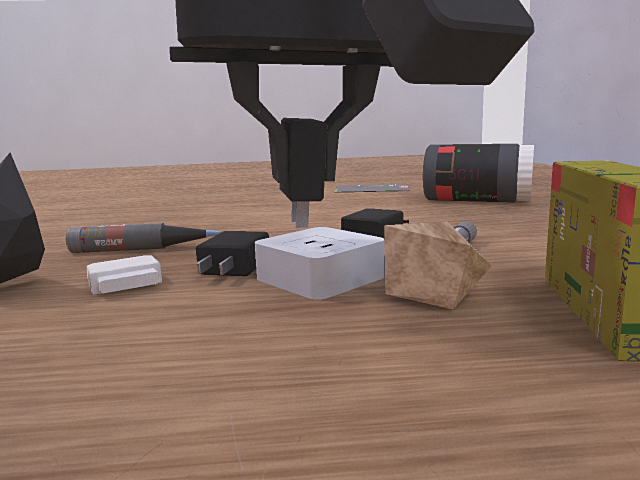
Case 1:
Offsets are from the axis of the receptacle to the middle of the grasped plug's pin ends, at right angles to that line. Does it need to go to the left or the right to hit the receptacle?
right

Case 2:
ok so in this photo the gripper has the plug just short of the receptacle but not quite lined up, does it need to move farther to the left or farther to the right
farther to the right

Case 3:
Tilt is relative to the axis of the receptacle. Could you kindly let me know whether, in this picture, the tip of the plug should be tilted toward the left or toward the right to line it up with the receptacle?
The tip should be tilted toward the right.
